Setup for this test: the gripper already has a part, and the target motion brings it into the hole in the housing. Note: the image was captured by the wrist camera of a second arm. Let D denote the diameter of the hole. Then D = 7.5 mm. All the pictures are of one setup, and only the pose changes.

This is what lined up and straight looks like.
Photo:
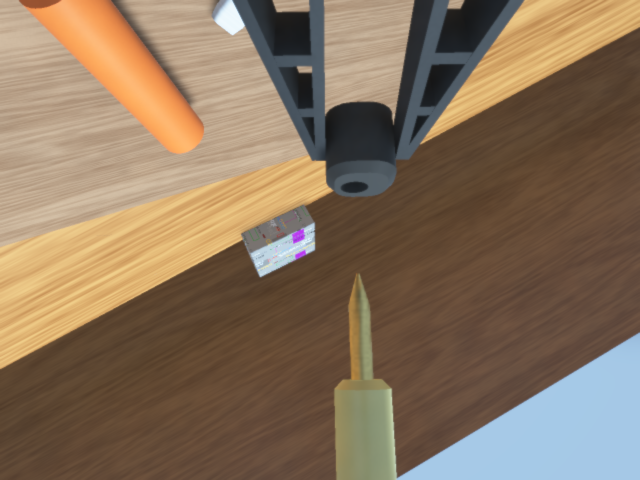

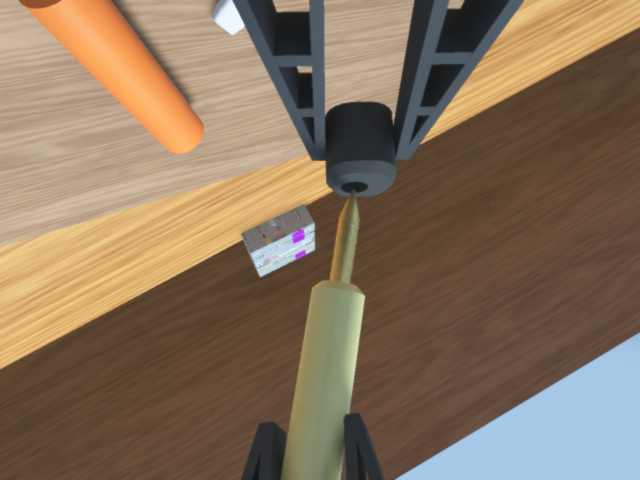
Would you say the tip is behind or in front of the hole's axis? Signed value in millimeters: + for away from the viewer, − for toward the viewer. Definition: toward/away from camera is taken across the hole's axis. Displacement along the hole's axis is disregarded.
-1.4
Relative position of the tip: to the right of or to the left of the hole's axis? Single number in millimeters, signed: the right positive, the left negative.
-0.2
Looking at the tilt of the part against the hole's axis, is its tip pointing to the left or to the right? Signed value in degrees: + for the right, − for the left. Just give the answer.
10
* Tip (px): (353, 190)
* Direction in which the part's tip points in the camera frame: [0.16, -0.96, 0.24]

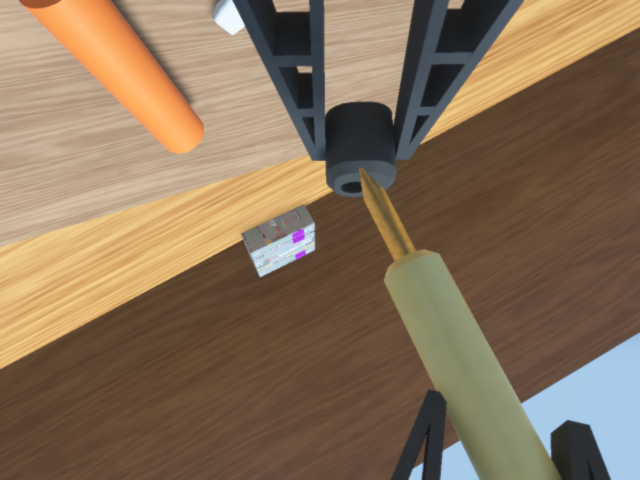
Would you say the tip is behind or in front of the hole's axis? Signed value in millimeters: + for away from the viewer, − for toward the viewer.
-12.0
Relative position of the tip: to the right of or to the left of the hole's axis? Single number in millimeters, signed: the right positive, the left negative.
1.7
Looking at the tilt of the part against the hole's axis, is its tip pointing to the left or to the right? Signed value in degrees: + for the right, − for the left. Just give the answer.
-22
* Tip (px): (360, 168)
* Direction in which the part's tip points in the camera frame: [-0.37, -0.86, 0.36]

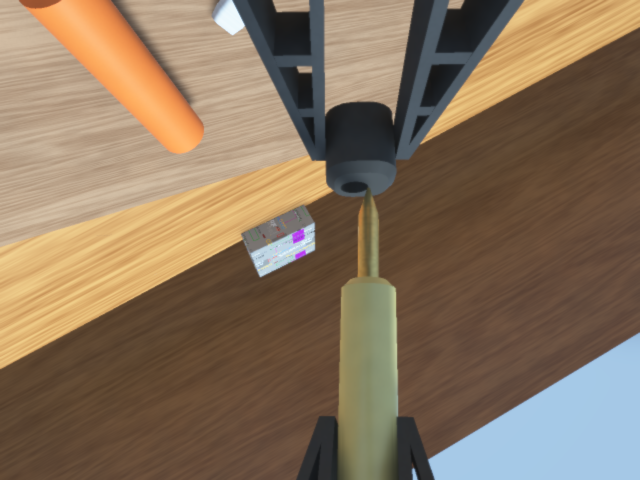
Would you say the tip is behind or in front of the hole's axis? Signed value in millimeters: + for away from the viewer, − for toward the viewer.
-0.3
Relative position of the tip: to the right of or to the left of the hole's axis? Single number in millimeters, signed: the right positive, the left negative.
3.8
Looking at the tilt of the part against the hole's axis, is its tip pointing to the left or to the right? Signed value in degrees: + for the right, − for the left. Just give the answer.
3
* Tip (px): (368, 188)
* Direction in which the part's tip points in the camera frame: [0.04, -0.95, 0.32]

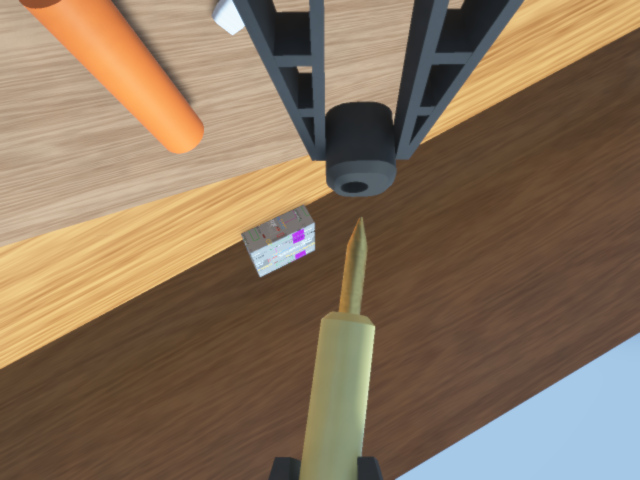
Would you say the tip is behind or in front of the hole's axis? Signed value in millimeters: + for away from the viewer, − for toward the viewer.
-0.7
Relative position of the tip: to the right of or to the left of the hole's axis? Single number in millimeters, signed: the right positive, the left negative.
1.4
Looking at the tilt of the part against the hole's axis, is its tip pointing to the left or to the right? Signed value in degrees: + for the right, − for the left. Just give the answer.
9
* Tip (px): (361, 217)
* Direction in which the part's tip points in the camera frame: [0.14, -0.96, 0.25]
